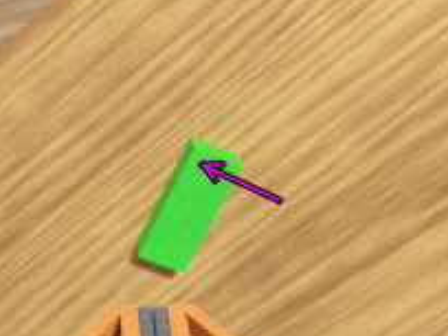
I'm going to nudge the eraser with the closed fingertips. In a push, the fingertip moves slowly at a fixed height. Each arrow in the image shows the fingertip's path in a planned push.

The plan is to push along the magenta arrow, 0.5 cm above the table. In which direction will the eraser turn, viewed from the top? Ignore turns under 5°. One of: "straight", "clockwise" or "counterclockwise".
counterclockwise

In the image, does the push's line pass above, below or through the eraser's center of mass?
Above it

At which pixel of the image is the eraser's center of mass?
(187, 206)

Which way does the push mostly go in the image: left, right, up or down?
left

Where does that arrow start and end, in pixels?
From (279, 200) to (203, 165)
